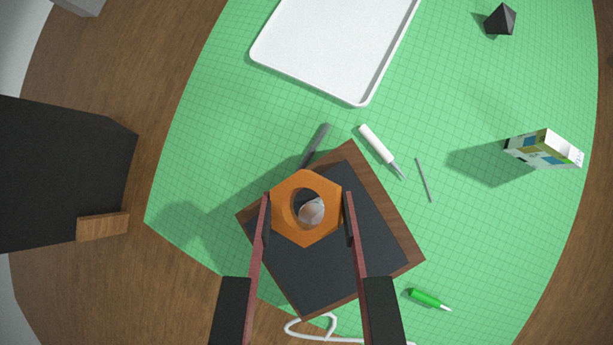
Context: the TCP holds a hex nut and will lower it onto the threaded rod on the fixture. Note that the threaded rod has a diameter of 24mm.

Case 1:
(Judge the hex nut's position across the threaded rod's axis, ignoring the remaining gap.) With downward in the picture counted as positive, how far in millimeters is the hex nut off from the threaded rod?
-11 mm
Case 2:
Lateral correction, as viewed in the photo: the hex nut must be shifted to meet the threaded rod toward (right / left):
Left
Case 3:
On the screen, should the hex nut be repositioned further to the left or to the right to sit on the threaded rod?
It should be repositioned further to the left.
